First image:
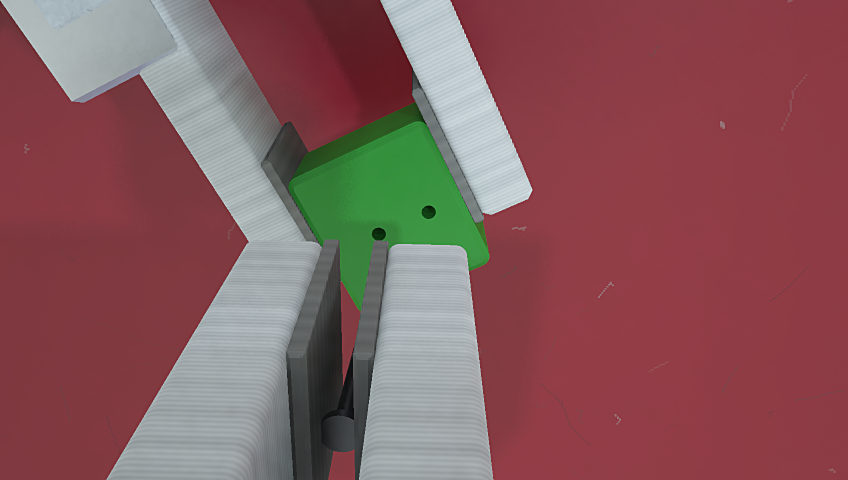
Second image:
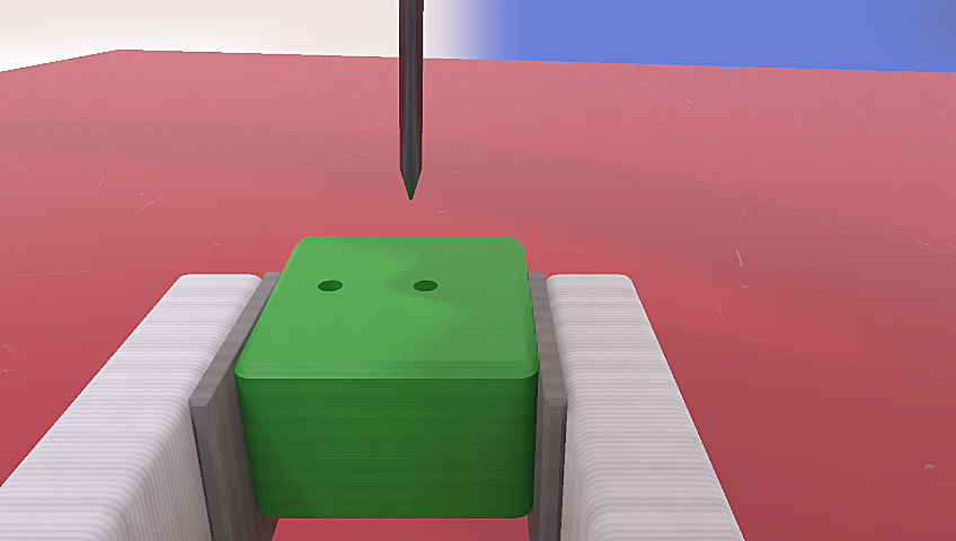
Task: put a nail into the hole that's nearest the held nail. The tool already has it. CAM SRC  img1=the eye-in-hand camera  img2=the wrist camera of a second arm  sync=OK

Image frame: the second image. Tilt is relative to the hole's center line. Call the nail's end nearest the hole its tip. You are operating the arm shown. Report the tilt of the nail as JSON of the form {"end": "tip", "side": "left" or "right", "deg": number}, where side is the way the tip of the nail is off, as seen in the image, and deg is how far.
{"end": "tip", "side": "left", "deg": 2}
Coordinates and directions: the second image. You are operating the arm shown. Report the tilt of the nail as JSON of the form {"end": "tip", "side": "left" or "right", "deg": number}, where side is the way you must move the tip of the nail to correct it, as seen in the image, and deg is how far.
{"end": "tip", "side": "right", "deg": 2}
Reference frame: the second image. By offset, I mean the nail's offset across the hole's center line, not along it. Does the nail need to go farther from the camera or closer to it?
Closer to the camera, by 1.1 mm.
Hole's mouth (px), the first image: (378, 234)
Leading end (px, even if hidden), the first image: (384, 257)
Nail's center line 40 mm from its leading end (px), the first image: (344, 417)
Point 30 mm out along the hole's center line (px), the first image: (363, 324)
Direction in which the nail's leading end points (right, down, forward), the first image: [0.05, -0.39, 0.92]
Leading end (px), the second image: (410, 199)
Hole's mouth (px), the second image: (425, 285)
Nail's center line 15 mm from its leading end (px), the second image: (411, 35)
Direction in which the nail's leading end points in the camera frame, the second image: [-0.04, 0.89, 0.46]
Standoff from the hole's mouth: 0.0086 m
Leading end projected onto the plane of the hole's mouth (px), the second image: (414, 281)
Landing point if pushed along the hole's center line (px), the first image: (387, 236)
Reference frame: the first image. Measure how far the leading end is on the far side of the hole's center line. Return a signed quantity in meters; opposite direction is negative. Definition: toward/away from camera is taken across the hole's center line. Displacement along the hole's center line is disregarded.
0.0001
